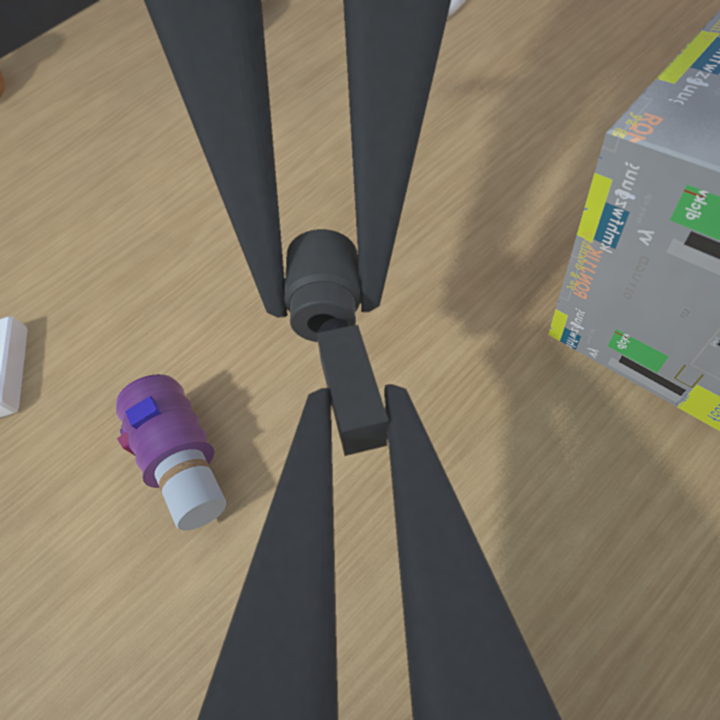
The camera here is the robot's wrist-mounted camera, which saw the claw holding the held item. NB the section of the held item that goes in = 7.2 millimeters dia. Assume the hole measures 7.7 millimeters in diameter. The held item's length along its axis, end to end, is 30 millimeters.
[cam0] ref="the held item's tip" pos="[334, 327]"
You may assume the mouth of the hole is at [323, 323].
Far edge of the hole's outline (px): [323, 333]
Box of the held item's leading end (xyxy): [319, 317, 348, 337]
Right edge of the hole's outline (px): [338, 323]
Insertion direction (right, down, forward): [-0.05, -0.82, 0.57]
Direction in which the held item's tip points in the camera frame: [-0.24, -0.80, 0.54]
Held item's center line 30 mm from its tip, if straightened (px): [337, 442]
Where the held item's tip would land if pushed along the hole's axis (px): [334, 323]

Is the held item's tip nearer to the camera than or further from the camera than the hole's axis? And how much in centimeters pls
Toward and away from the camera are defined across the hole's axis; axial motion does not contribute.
0.0 cm

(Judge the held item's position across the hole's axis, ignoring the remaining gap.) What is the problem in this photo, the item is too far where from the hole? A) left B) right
B

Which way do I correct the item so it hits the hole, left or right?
left

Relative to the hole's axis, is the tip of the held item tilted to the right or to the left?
Left

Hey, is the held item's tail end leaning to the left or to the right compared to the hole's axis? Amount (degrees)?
Right, 11.3 deg
